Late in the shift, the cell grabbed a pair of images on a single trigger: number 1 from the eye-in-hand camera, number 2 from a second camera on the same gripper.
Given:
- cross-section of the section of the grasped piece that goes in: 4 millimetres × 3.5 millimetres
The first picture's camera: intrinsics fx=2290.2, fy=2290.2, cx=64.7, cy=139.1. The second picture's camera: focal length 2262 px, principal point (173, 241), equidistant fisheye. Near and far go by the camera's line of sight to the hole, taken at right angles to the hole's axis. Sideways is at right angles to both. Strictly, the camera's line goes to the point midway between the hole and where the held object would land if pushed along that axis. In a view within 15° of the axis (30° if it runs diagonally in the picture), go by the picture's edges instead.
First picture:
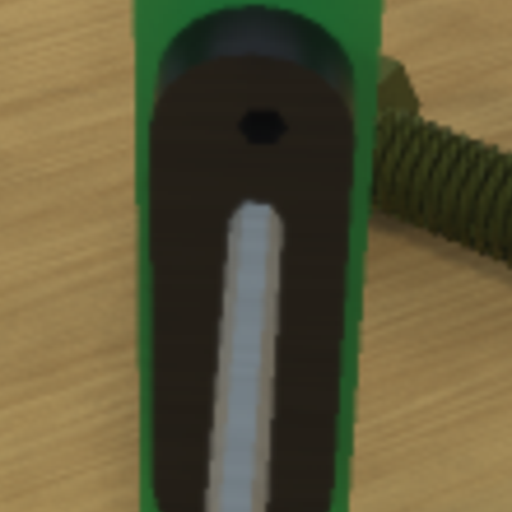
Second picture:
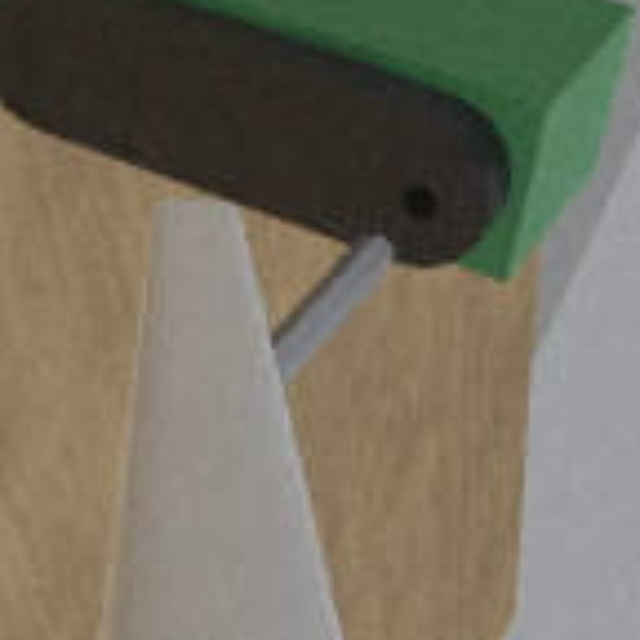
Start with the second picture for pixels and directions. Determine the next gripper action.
It's lined up and straight, so push it straight in.
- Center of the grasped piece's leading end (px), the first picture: (256, 218)
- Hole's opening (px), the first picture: (262, 126)
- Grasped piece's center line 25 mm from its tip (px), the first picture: (240, 450)
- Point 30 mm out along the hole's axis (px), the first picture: (245, 383)
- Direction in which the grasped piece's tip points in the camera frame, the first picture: [0.11, -0.61, 0.78]
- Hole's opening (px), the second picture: (419, 202)
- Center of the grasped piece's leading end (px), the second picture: (376, 249)
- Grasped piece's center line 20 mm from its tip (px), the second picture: (294, 341)
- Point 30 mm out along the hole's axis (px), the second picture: (300, 332)
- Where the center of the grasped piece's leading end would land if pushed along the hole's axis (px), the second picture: (420, 202)
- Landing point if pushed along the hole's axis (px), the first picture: (262, 126)
